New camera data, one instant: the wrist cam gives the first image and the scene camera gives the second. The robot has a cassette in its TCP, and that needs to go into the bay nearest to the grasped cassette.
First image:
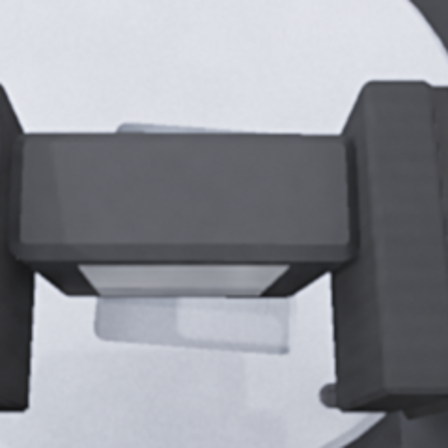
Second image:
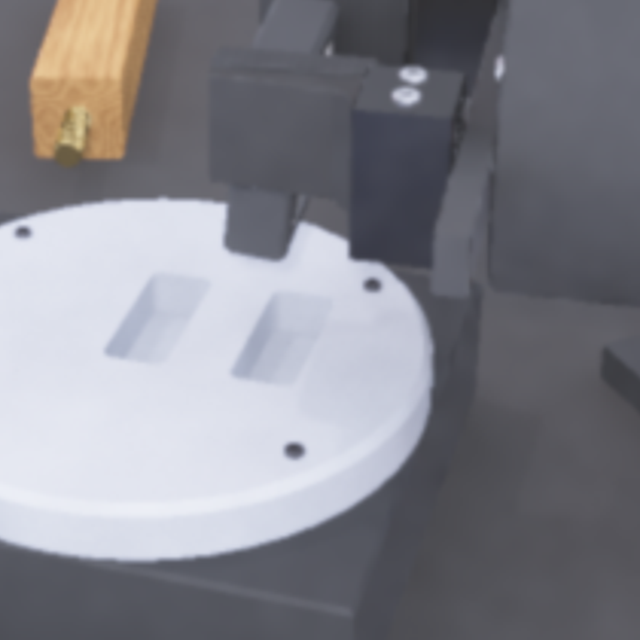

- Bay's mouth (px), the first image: (195, 308)
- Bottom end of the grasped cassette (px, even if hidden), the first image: (179, 254)
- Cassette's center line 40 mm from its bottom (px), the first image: (184, 193)
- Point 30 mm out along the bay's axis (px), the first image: (198, 268)
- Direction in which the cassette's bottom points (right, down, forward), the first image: [-0.02, 0.21, 0.98]
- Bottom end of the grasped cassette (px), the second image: (269, 219)
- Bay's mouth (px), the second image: (283, 336)
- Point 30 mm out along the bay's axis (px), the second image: (284, 206)
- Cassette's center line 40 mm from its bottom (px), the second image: (292, 31)
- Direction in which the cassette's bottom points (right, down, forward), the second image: [-0.08, 0.84, 0.54]
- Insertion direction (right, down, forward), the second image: [0.02, 0.85, 0.53]
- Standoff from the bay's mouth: 28.3 mm
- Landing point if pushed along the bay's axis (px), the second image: (268, 342)
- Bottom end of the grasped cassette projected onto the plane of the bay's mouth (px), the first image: (179, 294)
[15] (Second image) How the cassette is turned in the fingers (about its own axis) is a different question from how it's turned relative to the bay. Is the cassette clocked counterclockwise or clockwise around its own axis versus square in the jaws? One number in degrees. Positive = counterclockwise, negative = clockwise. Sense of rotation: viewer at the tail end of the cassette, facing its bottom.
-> 0
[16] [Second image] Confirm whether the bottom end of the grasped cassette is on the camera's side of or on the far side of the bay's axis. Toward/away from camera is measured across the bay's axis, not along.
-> Camera's side
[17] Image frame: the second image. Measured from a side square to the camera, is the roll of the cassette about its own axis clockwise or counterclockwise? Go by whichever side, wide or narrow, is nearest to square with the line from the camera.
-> Clockwise
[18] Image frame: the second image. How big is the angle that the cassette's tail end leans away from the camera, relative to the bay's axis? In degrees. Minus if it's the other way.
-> 0
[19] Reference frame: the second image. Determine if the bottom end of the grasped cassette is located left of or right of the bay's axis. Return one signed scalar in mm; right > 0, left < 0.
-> -2.9
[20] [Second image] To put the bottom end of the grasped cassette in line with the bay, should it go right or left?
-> Right
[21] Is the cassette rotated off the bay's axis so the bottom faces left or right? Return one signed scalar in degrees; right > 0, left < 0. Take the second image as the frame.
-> -6
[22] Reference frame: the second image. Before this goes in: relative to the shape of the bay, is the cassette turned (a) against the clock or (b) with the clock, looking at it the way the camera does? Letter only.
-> a
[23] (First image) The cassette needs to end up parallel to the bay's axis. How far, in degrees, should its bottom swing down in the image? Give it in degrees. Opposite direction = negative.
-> 6
